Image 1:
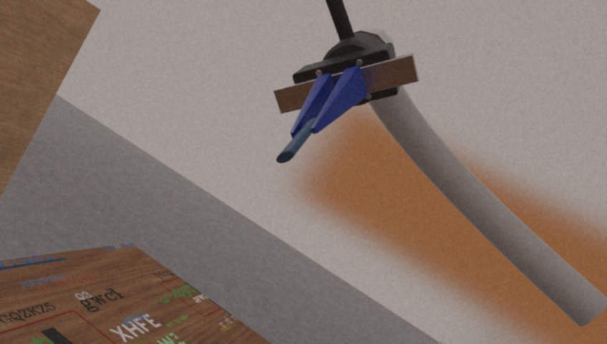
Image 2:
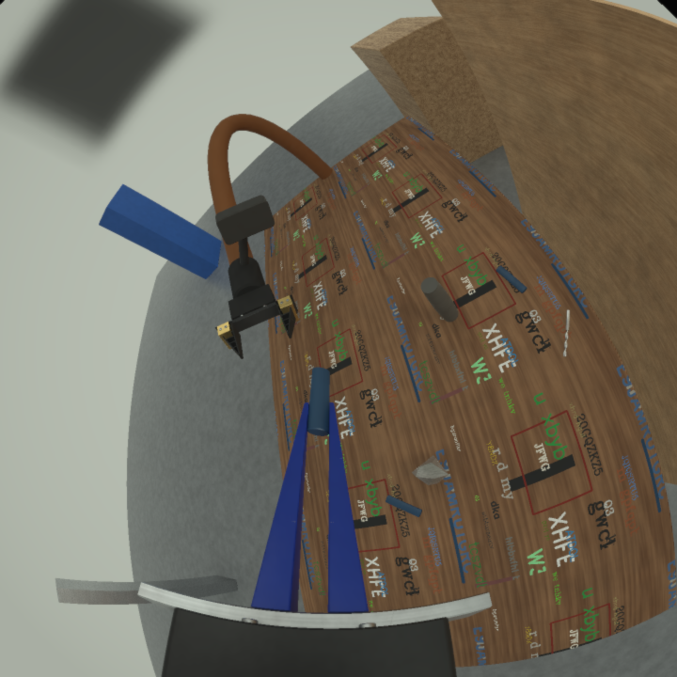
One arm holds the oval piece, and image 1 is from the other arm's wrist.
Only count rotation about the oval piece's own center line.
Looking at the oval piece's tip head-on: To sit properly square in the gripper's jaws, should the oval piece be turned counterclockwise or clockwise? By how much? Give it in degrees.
Clockwise, 16°
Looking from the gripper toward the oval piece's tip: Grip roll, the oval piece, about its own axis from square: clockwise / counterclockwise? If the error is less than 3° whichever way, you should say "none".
Clockwise
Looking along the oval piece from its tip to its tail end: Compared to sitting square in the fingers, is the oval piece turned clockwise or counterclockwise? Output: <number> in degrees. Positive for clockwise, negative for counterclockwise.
-16
